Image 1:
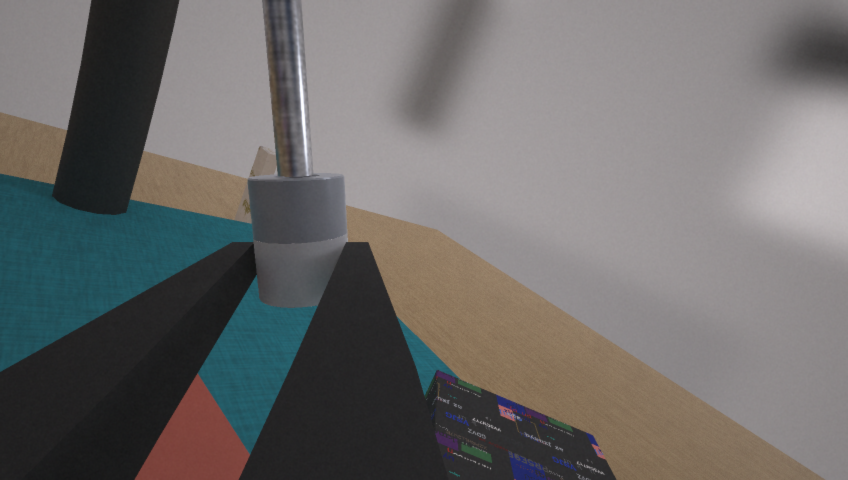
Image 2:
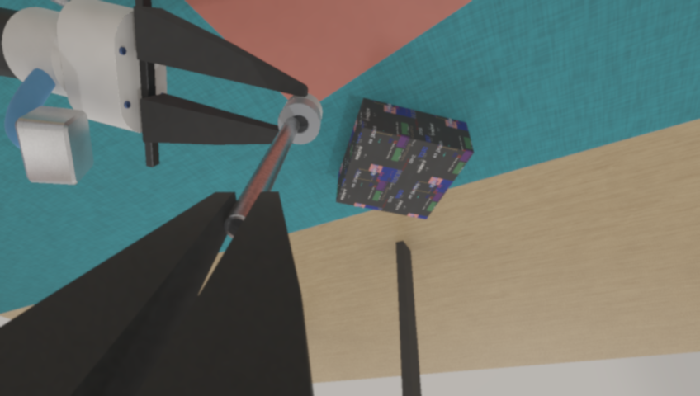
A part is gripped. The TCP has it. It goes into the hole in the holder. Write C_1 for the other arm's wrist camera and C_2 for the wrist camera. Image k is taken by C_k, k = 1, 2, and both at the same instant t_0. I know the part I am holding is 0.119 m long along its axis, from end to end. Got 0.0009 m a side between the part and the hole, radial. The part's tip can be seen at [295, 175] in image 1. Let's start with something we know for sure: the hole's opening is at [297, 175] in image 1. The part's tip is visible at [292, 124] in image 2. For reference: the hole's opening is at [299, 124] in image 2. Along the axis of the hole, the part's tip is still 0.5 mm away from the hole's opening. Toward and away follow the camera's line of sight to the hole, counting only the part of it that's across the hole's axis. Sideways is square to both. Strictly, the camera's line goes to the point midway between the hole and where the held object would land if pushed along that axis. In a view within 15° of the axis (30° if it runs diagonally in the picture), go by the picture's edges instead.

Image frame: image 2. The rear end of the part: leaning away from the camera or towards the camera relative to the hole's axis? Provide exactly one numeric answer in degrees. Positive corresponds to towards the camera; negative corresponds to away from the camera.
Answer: -1
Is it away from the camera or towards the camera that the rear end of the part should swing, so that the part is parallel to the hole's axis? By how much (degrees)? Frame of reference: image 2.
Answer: towards, 1 degree
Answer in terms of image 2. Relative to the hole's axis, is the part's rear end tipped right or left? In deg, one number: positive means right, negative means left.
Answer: -1
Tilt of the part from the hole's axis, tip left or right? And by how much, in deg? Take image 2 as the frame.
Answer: right, 1 degree
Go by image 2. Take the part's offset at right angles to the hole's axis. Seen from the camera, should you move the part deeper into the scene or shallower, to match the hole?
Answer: Shallower
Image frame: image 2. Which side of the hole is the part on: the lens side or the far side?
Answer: the far side
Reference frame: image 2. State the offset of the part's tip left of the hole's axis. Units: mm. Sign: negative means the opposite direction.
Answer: +3.7
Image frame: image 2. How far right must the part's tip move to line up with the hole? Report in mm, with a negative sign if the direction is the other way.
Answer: +3.7
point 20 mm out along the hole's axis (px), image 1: [291, 99]
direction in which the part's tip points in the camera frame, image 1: [0.01, 0.97, 0.24]
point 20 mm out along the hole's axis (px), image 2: [295, 133]
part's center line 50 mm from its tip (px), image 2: [277, 152]
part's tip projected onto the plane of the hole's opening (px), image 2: [292, 124]
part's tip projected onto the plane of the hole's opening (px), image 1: [295, 177]
